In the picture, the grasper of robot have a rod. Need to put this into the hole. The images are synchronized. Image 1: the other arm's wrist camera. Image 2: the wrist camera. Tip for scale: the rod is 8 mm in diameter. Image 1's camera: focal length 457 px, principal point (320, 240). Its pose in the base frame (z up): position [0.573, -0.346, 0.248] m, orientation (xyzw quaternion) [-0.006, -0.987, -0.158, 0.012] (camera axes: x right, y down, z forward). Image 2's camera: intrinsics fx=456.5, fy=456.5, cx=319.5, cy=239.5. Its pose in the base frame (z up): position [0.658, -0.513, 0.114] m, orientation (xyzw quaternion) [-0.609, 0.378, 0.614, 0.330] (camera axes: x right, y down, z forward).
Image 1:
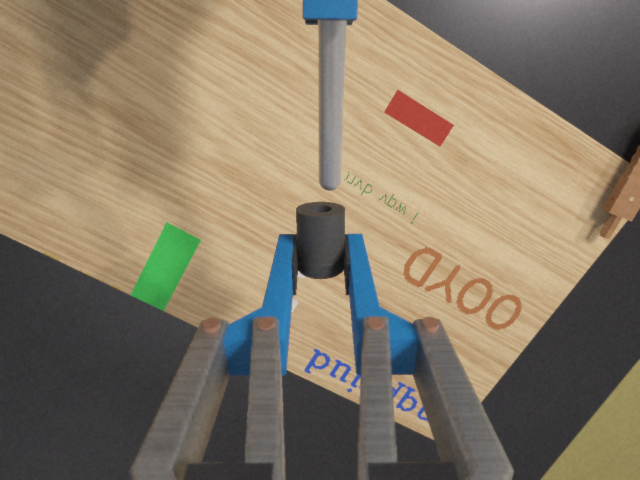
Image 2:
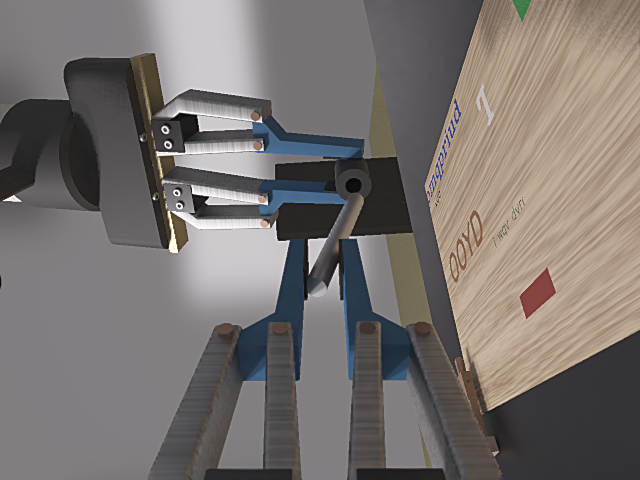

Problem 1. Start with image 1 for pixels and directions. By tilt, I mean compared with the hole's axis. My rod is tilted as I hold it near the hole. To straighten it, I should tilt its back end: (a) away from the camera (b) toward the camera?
a
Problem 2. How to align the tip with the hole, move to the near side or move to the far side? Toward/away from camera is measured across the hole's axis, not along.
near side
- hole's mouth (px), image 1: (320, 208)
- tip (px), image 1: (329, 189)
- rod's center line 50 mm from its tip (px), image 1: (332, 38)
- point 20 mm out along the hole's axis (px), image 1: (320, 152)
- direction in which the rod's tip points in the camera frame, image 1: [0.00, 0.81, 0.59]
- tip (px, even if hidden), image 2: (356, 197)
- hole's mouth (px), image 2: (353, 185)
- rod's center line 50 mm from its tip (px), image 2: (332, 250)
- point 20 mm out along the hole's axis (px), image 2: (356, 203)
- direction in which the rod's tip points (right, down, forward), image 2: [0.26, -0.49, 0.83]
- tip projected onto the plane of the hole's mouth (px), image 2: (356, 191)
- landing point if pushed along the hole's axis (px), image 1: (329, 207)
